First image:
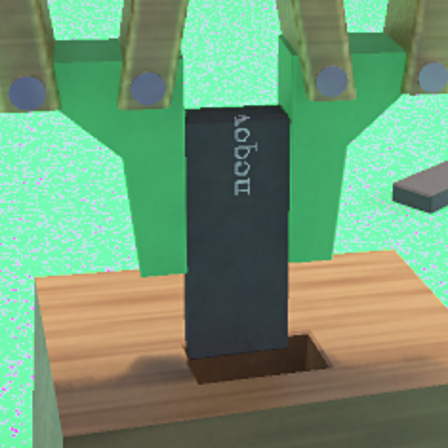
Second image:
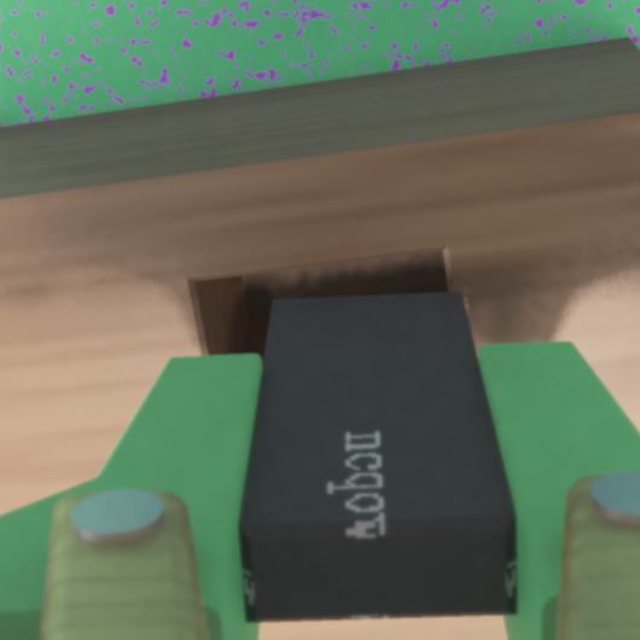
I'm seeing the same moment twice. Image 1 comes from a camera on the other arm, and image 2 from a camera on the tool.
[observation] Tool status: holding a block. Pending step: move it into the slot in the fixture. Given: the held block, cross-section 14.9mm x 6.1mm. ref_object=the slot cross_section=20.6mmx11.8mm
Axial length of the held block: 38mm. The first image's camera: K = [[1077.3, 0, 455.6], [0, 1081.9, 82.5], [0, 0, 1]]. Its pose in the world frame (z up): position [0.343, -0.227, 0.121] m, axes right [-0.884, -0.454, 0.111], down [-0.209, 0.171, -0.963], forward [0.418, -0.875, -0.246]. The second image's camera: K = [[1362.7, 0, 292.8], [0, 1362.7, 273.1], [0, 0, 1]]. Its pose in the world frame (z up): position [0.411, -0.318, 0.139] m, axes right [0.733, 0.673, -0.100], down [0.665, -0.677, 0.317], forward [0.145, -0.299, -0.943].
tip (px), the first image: (236, 346)
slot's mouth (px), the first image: (256, 355)
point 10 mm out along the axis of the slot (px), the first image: (260, 297)
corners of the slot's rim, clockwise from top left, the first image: (183, 344), (308, 331), (330, 366), (198, 383)
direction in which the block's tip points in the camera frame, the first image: [-0.05, 0.96, 0.27]
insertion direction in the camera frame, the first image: [-0.11, 0.96, 0.25]
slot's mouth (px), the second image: (327, 335)
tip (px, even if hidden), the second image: (368, 328)
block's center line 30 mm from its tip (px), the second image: (375, 506)
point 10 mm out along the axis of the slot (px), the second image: (317, 382)
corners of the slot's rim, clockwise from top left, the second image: (193, 283), (442, 252), (461, 387), (218, 413)
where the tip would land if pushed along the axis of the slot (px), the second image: (369, 317)
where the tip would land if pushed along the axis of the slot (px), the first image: (235, 362)

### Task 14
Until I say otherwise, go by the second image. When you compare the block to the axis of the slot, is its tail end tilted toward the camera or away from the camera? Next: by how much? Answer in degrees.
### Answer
toward, 1 degree

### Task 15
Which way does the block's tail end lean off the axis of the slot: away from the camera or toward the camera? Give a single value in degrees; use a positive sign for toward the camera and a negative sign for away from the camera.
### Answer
1

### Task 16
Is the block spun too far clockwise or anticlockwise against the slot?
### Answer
clockwise

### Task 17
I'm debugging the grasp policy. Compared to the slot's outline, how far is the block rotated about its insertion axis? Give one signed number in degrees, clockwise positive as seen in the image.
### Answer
6°

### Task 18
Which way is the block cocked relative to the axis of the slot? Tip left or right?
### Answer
left

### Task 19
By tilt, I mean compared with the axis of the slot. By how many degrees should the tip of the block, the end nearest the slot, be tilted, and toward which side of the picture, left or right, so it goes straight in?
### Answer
4° to the right

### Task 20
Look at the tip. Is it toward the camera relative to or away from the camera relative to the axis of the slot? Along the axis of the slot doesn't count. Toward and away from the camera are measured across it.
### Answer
toward

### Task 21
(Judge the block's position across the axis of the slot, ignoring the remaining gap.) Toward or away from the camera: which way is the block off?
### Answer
Toward the camera
